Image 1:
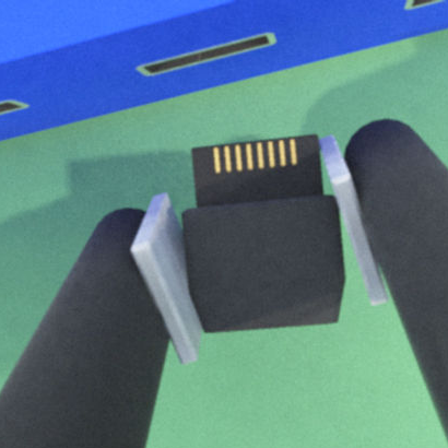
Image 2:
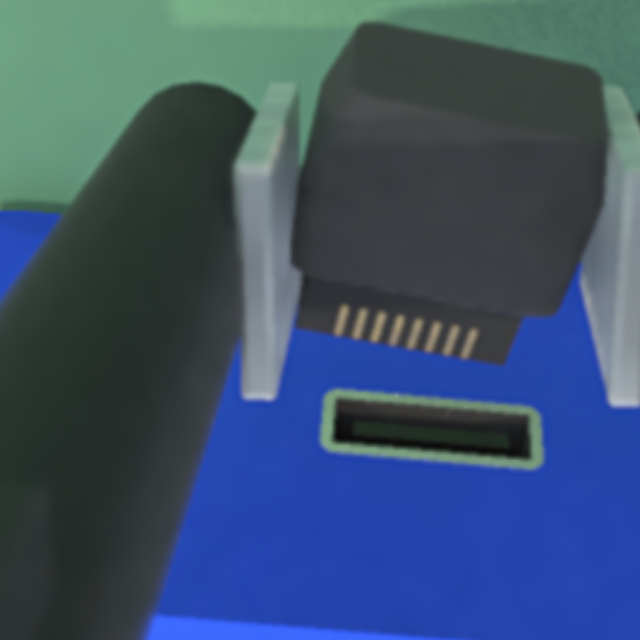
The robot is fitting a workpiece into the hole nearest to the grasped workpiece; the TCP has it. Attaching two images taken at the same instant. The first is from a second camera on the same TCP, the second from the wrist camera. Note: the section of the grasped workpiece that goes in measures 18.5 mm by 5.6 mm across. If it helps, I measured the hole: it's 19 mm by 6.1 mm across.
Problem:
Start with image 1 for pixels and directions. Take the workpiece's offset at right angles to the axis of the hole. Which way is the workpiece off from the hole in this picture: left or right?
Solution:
right

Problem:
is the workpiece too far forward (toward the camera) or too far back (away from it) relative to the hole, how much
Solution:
too far forward, 2 mm

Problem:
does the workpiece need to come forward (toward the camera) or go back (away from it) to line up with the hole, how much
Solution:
back, 2 mm

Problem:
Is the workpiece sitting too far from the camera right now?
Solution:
No

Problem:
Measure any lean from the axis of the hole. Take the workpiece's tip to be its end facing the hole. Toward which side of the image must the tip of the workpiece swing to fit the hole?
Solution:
Left
